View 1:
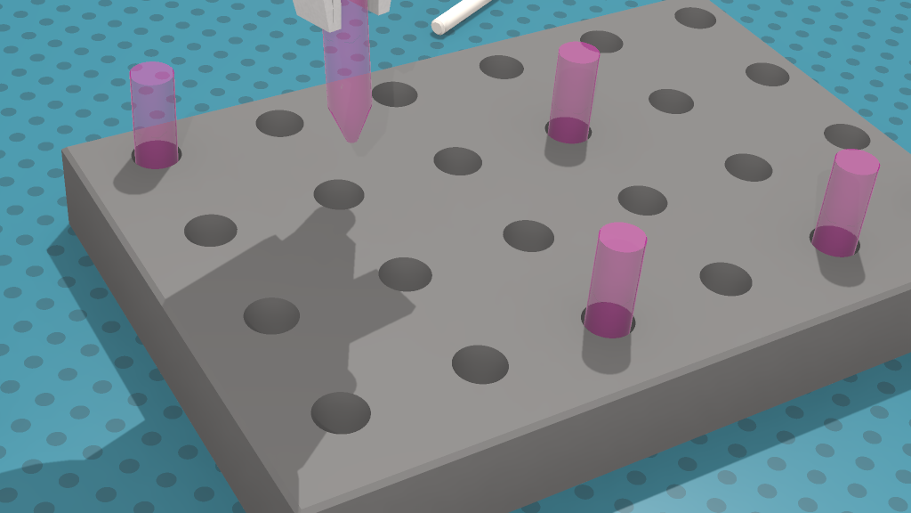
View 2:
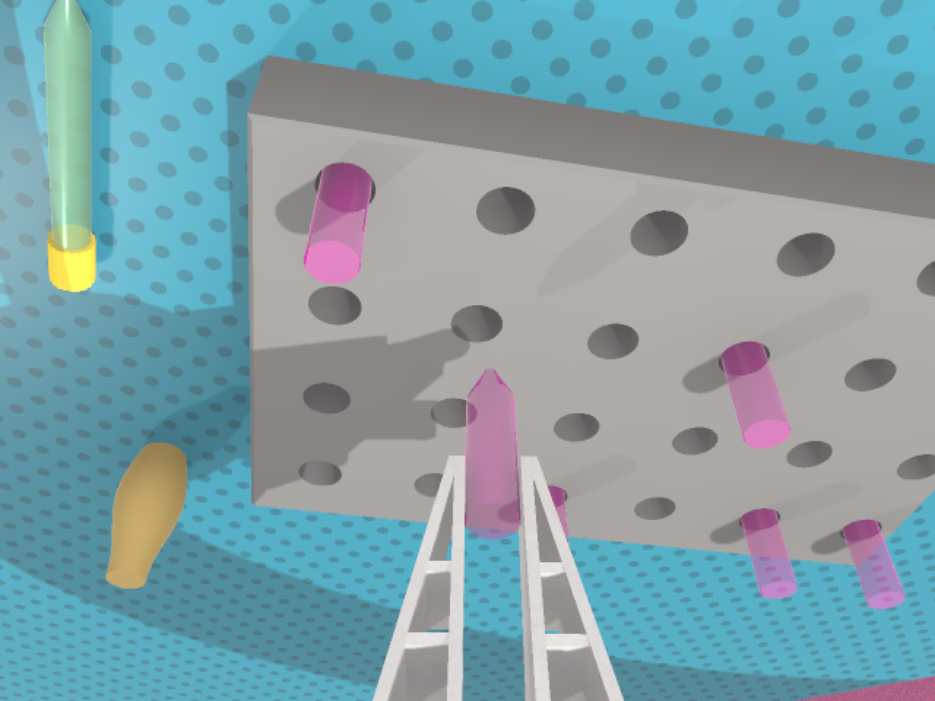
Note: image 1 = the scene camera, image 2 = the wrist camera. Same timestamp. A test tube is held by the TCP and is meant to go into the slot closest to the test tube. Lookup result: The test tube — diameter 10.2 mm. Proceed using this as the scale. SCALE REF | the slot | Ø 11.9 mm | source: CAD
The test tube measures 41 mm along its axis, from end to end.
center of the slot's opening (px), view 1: [339, 194]
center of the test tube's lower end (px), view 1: [351, 140]
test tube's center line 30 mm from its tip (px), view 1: [345, 20]
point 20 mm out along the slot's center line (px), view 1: [341, 123]
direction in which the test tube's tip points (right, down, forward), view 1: [0.01, 0.83, 0.55]
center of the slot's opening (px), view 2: [476, 324]
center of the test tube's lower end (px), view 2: [490, 372]
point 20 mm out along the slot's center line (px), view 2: [477, 389]
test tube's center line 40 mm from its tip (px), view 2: [492, 515]
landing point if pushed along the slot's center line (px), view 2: [489, 325]
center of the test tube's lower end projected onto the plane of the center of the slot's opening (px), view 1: [350, 191]

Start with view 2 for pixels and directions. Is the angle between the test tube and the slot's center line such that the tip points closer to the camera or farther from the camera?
farther

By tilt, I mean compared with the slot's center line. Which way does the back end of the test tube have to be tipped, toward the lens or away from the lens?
Away from the lens

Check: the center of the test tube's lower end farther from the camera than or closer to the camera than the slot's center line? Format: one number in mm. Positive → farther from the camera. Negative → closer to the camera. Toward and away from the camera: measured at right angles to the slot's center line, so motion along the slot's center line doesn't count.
1

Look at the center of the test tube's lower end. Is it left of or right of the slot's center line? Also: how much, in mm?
right, 3 mm

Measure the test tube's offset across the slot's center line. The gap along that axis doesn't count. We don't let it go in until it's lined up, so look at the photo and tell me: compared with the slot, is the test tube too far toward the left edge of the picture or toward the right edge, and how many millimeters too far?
Toward the right edge, 3 mm

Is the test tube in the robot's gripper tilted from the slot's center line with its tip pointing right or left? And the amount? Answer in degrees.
0°
